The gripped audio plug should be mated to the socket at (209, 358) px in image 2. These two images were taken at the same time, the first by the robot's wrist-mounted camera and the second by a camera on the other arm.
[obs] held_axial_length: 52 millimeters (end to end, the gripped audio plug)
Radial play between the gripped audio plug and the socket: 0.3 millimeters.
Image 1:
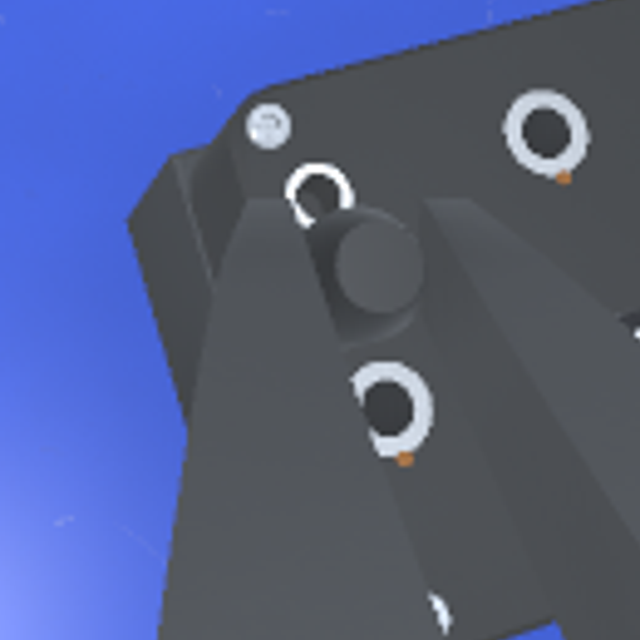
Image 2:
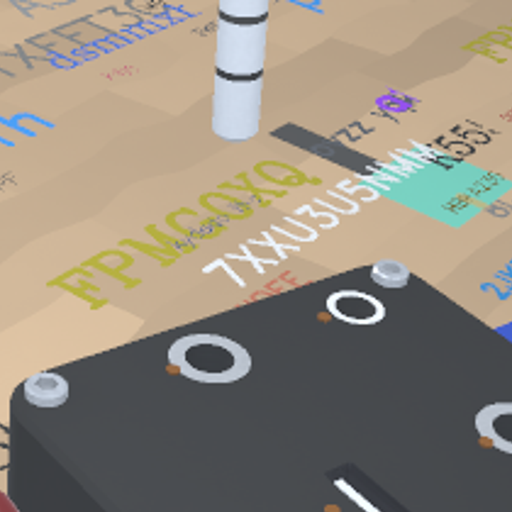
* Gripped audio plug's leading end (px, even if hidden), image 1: (265, 311)
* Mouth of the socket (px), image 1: (387, 408)
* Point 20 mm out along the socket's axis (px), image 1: (433, 390)
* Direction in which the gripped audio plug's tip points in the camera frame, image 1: [-0.15, 0.28, 0.95]
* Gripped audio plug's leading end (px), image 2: (234, 134)
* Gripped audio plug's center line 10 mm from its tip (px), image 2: (239, 64)
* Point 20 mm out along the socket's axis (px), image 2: (229, 229)
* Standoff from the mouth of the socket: 22.4 mm
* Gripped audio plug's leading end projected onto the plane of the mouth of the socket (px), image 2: (213, 275)
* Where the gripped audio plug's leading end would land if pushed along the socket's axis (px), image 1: (229, 337)

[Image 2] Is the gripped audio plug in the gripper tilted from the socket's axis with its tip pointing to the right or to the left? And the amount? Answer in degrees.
4° right

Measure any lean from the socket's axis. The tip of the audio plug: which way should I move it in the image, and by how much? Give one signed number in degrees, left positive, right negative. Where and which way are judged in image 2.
4°

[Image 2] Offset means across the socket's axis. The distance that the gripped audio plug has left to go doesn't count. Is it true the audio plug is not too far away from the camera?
No

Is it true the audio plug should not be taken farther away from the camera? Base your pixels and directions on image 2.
Yes

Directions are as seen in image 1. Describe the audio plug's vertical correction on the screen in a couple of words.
Move it down
